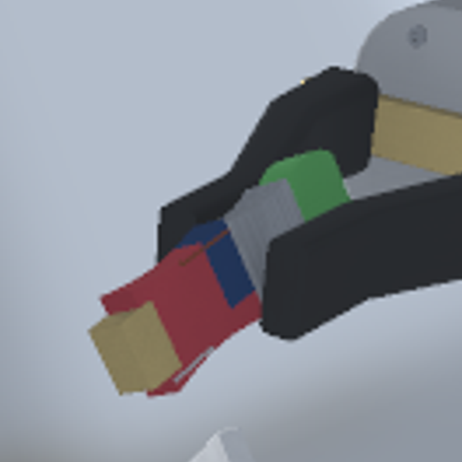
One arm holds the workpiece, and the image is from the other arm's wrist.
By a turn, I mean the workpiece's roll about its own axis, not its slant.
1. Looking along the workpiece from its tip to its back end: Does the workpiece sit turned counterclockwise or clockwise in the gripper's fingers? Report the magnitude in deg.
Counterclockwise, 28.1°

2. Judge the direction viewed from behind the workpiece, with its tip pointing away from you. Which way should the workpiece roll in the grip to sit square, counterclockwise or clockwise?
Counterclockwise

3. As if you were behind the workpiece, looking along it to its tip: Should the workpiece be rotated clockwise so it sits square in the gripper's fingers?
No

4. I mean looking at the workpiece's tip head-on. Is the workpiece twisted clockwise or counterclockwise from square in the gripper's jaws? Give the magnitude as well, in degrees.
Counterclockwise, 28.1°
